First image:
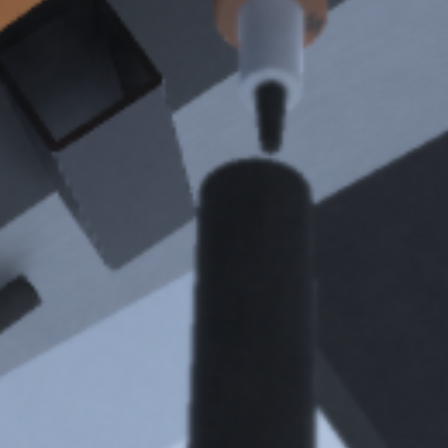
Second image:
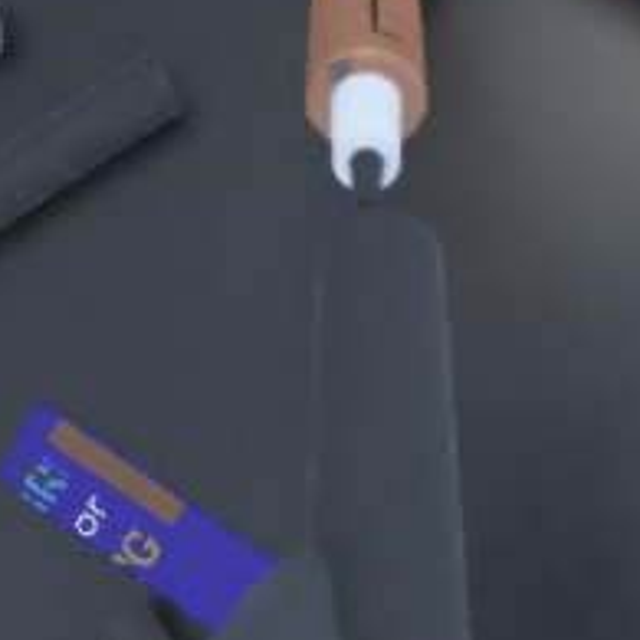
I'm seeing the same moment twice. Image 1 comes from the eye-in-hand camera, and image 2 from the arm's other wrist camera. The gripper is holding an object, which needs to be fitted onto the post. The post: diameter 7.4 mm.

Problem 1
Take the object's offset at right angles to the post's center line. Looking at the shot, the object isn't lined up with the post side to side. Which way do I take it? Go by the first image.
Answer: Right
